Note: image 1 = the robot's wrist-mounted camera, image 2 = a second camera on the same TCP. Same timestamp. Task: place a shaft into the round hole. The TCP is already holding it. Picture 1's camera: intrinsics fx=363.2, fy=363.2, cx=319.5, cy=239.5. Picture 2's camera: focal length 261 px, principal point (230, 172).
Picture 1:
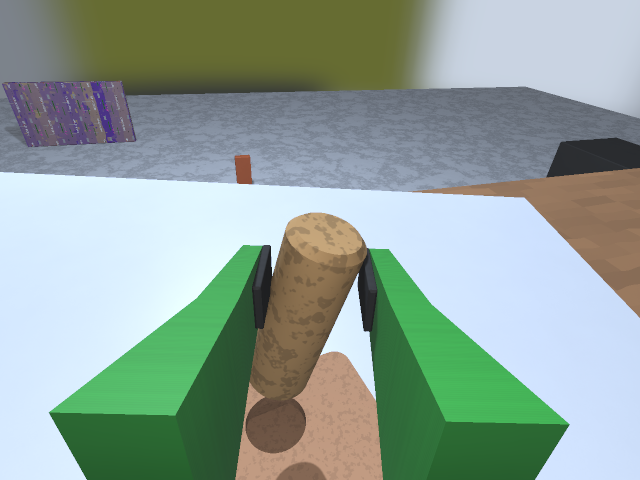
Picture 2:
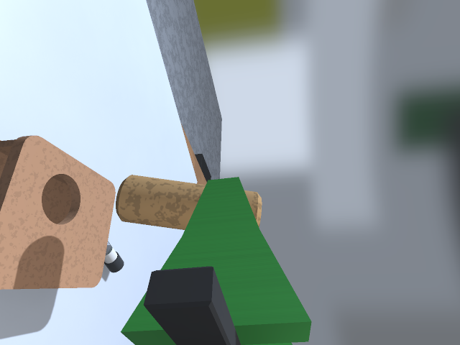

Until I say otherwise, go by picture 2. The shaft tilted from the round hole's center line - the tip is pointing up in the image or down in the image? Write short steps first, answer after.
Tip at (124, 197)
50 mm back along its center line: (235, 212)
If it were straight, that would be at (236, 190)
The difference has a component of 23.0 px down in the image
At about 2.32 px/mm, that's 23.0 / 2.32 = 9.9 mm
Its back end leans asin(9.9 / 50) = 11° that way, so its tip points up in the image
Answer: Up

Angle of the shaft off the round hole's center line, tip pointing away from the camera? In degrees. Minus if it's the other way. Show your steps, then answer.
If it were straight, the shaft would be seen about 60° from end-on
It's seen about 69° from end-on
Its back end leans 69 - 60 = 9° away from the camera, so its tip points towards the camera
Answer: -9

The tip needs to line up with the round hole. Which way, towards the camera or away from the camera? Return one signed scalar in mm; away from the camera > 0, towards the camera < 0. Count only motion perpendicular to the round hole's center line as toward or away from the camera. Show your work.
Picture 2: tip at (124, 197), round hole at (62, 198)
Picture 1: tip at (277, 373), round hole at (275, 421)
Let g be the gap along the axis, d the offset away from picture 2's camera, and s the offset downward in picture 2
s ≈ 1.0 mm
In picture 2 it looks 22.9 mm out along the axis: 0.77 g + 0.64 d = 22.9
In picture 1 it looks 1.2 mm across the axis (right is positive): 0.8 d + 0.6 s = 1.2
Solving: g = 29.1 mm, d = 0.7 mm
Answer: -0.7
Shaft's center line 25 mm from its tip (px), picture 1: (294, 325)
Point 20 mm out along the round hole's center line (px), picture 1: (274, 390)
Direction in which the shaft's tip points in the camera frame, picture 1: [-0.28, 0.78, 0.56]
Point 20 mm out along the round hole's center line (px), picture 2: (103, 196)
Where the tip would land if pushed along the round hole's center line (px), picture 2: (64, 201)
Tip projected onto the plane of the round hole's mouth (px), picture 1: (279, 422)
